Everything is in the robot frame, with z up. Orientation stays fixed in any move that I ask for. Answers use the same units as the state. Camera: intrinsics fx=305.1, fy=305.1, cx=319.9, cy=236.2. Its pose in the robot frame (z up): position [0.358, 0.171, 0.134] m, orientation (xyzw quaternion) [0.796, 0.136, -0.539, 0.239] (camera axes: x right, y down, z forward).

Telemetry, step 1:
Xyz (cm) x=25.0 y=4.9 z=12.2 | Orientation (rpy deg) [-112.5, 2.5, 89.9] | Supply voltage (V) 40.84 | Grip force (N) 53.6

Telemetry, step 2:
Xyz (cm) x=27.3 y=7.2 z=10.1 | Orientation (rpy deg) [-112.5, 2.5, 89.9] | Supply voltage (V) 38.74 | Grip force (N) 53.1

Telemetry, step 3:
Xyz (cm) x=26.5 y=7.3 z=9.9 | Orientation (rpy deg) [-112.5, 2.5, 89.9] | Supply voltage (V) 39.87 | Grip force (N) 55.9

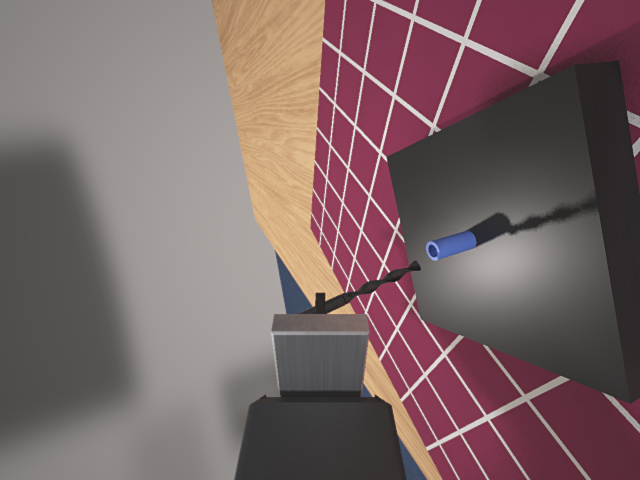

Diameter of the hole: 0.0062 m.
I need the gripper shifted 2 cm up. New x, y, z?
x=26.5 y=7.3 z=11.9

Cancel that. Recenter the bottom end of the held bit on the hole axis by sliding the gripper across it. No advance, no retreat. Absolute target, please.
x=26.5 y=7.9 z=9.9

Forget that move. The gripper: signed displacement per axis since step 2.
x=-0.8 y=0.1 z=-0.2
